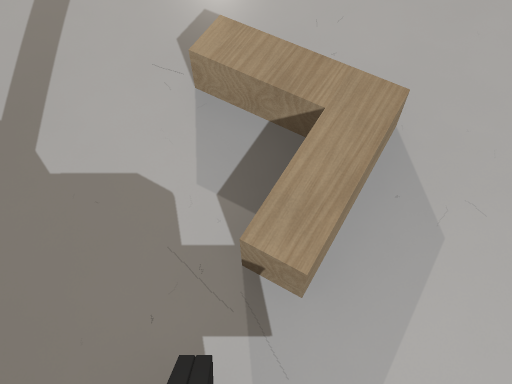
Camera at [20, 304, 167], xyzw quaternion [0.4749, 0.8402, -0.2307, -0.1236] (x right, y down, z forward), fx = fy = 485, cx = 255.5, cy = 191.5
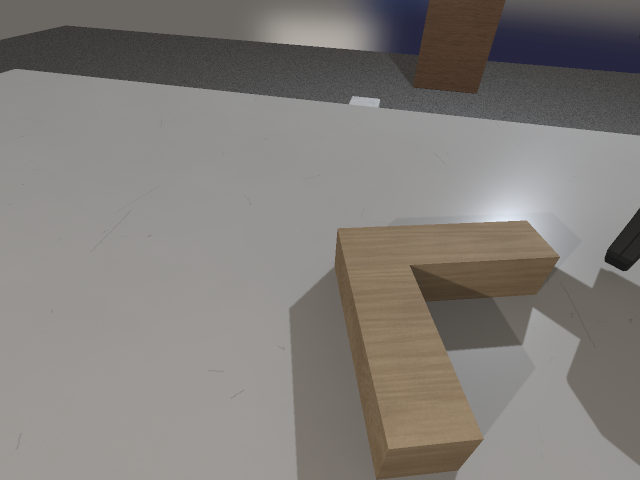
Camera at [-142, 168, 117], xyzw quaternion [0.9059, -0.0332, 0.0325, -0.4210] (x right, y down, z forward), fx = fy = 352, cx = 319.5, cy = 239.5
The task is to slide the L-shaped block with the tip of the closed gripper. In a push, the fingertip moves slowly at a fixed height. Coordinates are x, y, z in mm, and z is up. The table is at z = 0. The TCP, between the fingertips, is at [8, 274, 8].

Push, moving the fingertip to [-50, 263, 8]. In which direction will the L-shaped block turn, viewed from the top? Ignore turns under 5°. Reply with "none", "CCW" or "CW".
none

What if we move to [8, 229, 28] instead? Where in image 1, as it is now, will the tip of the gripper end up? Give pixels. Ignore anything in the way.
[65, 285]

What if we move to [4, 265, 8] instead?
[180, 351]

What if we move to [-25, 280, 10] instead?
[268, 297]
